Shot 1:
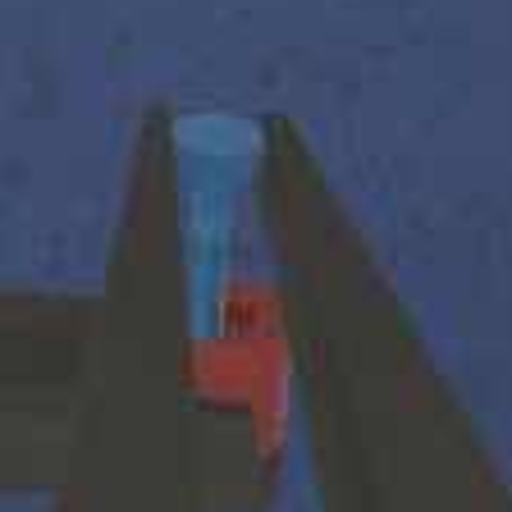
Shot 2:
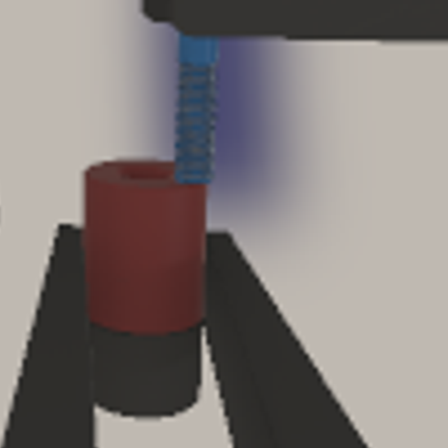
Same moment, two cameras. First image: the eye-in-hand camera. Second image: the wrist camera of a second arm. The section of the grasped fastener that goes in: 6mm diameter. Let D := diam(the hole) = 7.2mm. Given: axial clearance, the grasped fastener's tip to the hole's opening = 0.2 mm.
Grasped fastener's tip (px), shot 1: (202, 329)
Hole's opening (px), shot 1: (235, 310)
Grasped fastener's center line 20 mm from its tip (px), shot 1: (210, 217)
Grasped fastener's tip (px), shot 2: (193, 180)
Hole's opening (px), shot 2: (144, 172)
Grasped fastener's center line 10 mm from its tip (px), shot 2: (195, 113)
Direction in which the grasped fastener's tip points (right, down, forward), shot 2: [0.00, 0.99, 0.17]
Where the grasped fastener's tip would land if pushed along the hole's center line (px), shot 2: (193, 181)
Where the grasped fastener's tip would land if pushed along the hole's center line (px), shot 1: (202, 330)

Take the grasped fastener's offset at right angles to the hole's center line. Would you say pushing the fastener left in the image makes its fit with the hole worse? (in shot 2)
No

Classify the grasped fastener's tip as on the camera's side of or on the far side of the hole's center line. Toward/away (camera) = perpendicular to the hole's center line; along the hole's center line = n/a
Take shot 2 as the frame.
Camera's side

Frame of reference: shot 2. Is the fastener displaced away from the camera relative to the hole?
No

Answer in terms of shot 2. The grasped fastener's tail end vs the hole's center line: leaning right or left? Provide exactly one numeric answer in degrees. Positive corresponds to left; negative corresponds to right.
0
